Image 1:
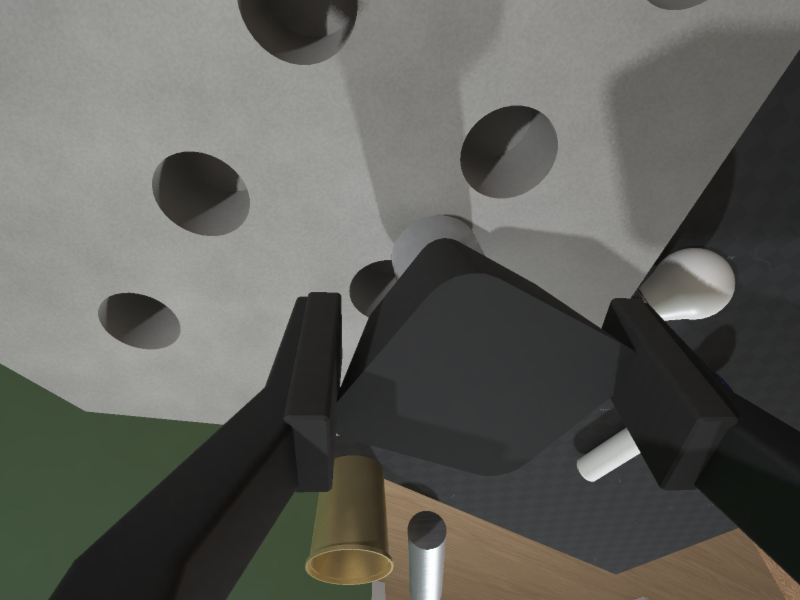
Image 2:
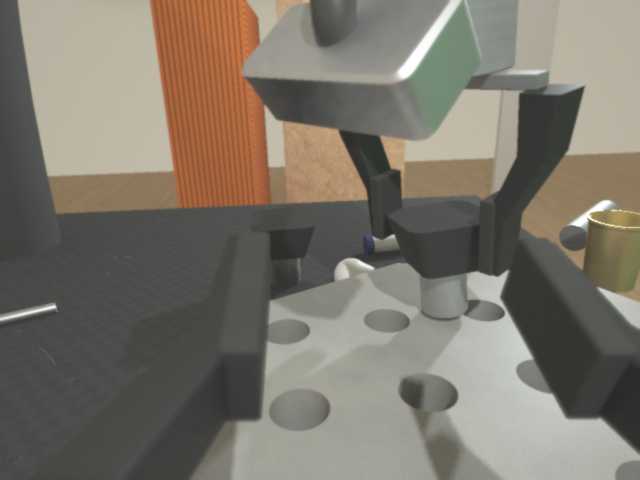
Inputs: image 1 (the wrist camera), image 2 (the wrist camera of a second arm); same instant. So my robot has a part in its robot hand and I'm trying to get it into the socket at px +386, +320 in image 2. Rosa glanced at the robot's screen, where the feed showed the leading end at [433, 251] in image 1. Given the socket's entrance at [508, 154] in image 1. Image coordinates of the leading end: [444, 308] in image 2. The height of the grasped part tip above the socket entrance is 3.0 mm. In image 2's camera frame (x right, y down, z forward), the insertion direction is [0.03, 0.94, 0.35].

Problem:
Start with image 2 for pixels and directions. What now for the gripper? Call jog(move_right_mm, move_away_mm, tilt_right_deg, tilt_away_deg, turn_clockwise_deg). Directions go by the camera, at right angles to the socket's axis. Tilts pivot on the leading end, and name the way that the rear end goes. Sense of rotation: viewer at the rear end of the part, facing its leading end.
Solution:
jog(-30.2, -12.5, 6, -3, 0)
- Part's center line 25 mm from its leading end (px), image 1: [454, 307]
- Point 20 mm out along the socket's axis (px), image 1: [527, 192]
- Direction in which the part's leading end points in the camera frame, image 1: [-0.15, -0.63, 0.76]
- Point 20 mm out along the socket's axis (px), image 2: [387, 286]
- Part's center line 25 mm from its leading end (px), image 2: [442, 265]
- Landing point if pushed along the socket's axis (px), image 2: [444, 313]
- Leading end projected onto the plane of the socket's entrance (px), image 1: [432, 245]
